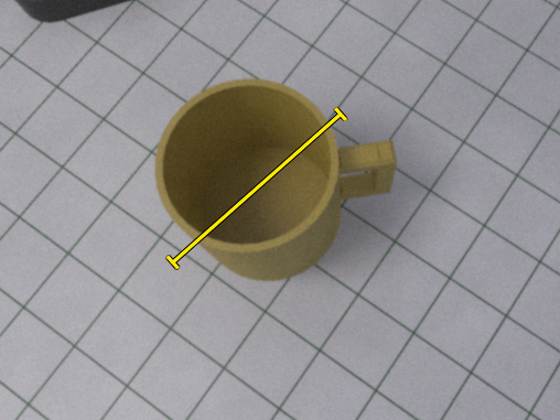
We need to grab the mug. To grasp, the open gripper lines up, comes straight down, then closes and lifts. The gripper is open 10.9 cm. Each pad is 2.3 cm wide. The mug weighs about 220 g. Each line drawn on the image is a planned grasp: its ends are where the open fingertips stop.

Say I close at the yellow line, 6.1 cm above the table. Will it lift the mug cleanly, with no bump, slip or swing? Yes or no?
Yes
